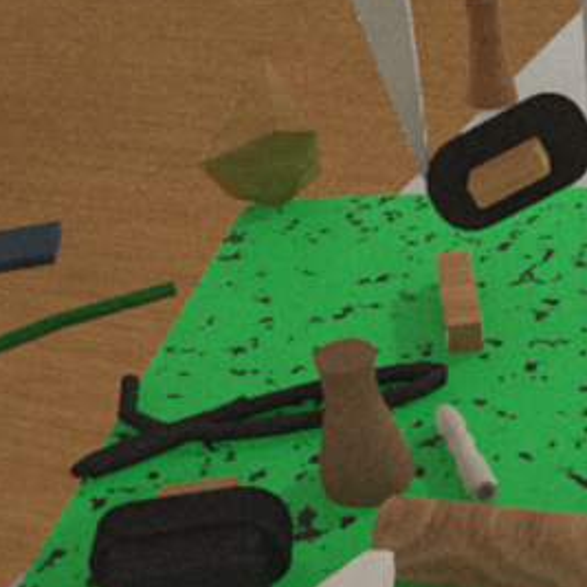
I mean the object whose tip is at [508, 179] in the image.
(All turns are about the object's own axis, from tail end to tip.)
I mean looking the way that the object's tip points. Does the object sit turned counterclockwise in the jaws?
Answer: no
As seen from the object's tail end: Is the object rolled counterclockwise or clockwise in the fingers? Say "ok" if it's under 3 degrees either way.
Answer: clockwise
